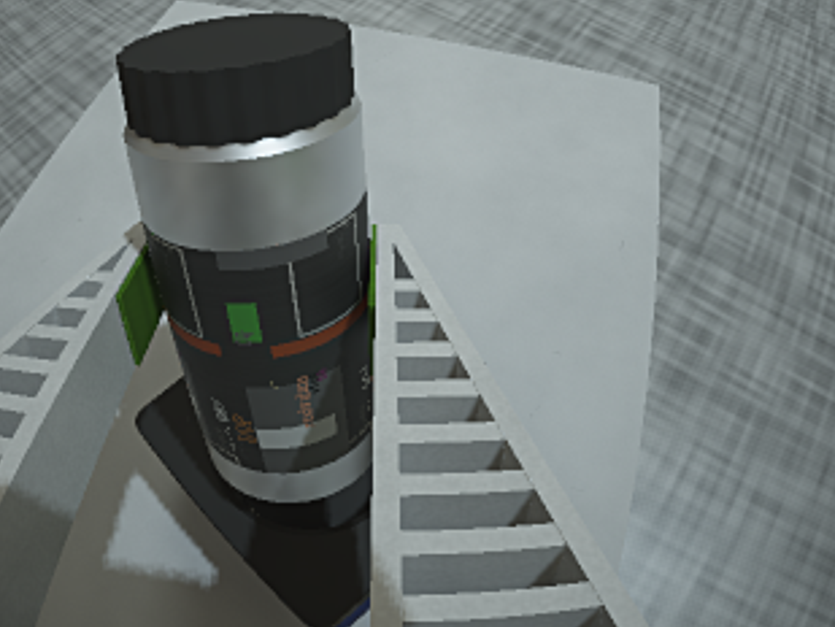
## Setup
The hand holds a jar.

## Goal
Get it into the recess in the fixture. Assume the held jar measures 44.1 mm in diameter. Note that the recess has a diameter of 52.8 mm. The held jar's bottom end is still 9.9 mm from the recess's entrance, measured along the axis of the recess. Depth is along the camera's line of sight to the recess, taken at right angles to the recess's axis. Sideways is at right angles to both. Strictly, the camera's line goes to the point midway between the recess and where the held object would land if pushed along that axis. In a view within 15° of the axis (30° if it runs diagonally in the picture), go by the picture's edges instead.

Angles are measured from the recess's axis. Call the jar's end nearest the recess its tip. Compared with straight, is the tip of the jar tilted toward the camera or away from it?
The tip is tilted 23° toward the camera.

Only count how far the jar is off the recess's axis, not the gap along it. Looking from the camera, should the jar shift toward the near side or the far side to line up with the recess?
Far side

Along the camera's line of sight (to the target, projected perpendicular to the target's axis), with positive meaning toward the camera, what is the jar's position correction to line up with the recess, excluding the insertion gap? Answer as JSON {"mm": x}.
{"mm": -2}

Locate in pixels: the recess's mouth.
[308, 434]

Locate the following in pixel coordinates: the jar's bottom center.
[295, 438]

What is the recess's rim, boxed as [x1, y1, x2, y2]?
[214, 348, 405, 528]

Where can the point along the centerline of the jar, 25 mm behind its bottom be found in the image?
[281, 368]

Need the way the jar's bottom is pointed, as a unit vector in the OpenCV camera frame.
[0.04, 0.91, 0.41]

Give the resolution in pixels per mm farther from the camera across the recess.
3.5

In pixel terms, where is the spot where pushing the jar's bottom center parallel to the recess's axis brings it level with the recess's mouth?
[300, 447]

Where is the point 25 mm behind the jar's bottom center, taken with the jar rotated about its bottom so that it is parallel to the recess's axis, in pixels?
[279, 408]
